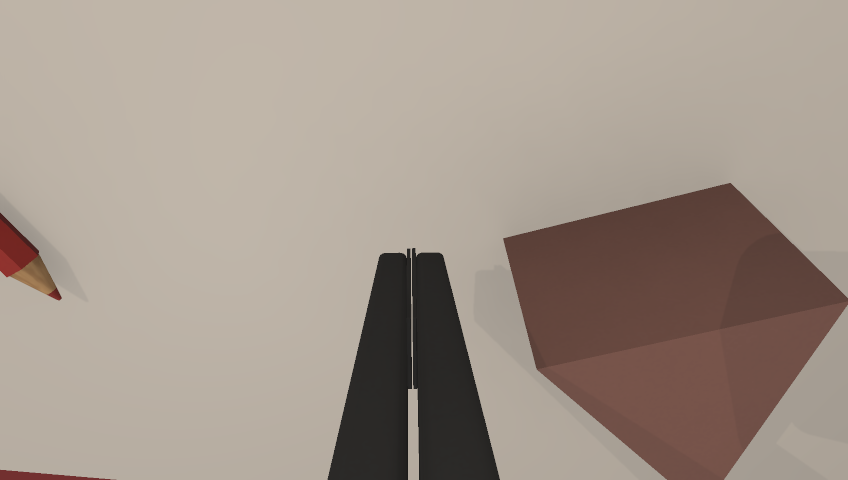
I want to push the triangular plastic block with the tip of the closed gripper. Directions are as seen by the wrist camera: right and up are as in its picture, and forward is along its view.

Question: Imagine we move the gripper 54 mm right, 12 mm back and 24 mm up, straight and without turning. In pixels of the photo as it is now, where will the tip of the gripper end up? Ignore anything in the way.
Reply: (742, 142)

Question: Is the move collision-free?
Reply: Yes

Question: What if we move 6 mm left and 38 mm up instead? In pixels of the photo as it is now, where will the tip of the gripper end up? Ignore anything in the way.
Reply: (381, 72)

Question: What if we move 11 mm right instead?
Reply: (472, 280)
